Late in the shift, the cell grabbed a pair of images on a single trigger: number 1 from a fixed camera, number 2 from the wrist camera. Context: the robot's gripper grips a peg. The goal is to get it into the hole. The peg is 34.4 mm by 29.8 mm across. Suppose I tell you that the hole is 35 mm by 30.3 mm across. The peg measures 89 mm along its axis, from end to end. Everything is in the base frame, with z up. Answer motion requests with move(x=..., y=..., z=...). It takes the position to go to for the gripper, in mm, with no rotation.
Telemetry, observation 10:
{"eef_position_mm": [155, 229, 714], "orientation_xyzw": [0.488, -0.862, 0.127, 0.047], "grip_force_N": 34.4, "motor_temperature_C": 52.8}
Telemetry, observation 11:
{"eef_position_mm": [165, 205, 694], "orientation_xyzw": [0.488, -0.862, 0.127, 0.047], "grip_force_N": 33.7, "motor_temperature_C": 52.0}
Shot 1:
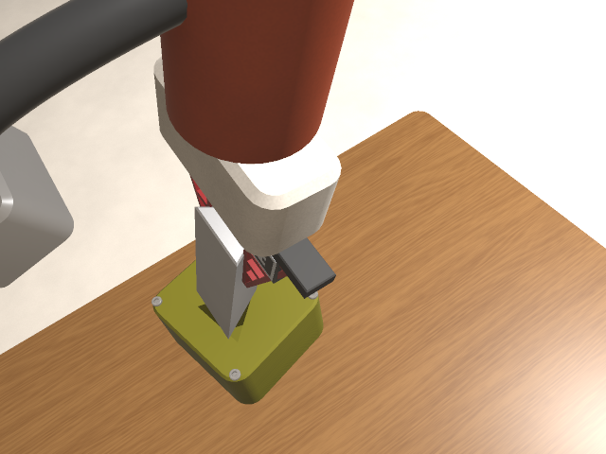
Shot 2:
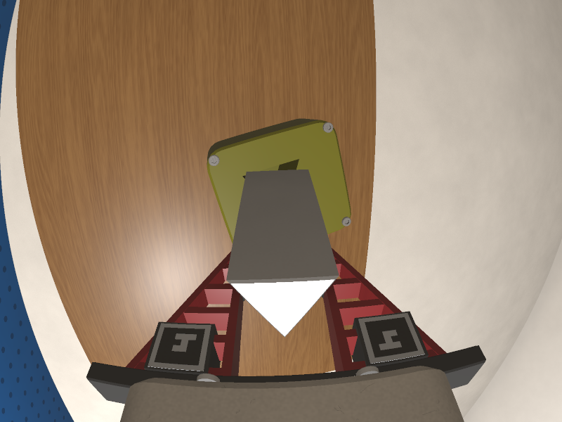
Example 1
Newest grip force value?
33.7 N
